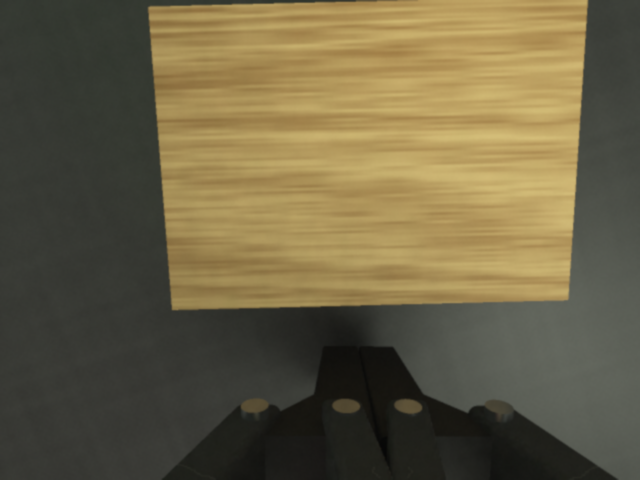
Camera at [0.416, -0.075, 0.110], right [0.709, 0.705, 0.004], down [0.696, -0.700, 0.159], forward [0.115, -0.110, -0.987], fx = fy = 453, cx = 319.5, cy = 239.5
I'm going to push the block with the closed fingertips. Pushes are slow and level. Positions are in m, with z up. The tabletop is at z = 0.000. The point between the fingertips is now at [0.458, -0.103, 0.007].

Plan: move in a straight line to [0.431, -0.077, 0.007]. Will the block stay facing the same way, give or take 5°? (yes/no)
yes
